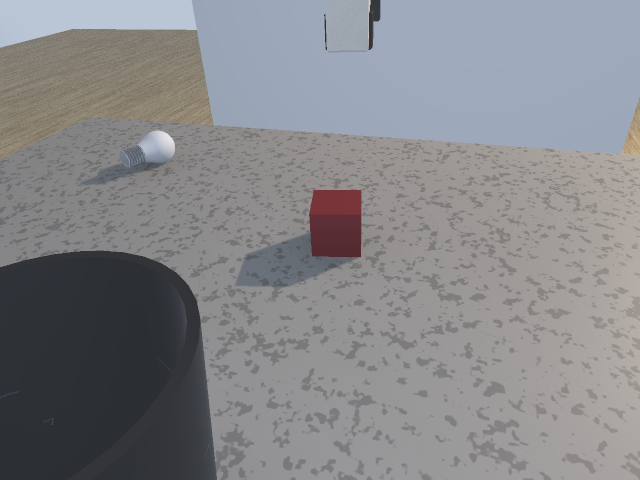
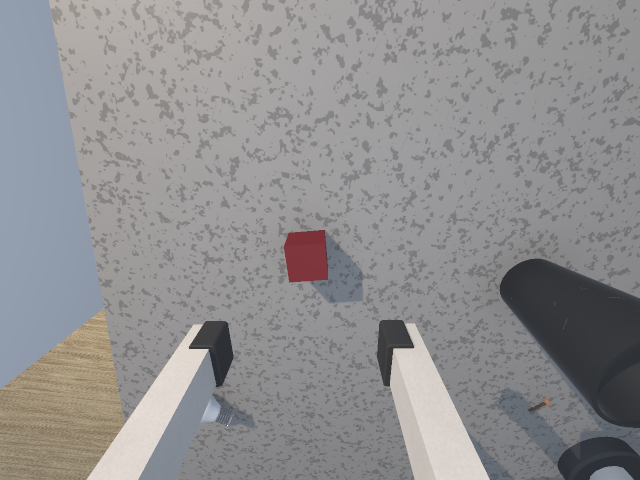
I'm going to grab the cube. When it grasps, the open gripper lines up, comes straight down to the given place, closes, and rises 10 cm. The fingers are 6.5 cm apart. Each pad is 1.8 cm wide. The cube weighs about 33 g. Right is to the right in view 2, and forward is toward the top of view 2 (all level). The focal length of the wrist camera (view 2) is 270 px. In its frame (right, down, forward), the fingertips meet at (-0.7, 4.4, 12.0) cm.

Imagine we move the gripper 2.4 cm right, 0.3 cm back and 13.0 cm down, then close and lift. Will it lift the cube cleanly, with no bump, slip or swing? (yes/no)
no

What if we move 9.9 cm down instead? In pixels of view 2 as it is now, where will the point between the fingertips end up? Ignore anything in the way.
(312, 250)

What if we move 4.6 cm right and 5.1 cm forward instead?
(423, 231)

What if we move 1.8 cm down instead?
(306, 315)

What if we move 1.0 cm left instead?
(281, 339)
